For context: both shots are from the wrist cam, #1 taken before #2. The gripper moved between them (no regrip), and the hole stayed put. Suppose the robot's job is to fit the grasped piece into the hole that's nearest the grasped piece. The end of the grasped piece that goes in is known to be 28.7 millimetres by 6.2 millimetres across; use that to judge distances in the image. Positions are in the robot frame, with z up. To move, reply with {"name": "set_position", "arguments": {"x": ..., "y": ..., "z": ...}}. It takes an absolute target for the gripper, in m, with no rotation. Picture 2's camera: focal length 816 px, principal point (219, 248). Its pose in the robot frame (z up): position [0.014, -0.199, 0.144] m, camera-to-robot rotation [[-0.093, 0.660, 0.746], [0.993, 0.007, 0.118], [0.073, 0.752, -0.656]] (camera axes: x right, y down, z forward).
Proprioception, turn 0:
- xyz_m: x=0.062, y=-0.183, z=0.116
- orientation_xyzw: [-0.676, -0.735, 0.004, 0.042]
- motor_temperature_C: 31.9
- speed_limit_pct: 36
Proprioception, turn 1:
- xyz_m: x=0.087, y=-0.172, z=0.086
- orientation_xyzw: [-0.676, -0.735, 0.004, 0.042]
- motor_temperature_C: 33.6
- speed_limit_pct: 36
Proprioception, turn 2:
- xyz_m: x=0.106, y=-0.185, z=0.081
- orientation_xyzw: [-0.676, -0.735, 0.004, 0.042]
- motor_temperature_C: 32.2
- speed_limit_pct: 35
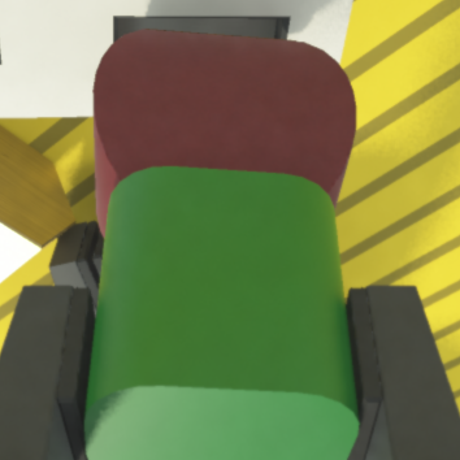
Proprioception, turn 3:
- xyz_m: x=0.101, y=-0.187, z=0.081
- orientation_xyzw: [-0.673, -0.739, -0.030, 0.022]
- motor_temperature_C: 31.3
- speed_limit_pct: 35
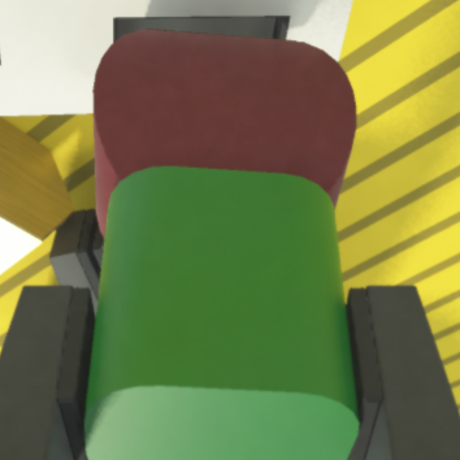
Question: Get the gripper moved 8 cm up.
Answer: {"name": "set_position", "arguments": {"x": 0.101, "y": -0.187, "z": 0.161}}
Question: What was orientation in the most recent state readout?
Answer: [-0.673, -0.739, -0.030, 0.022]
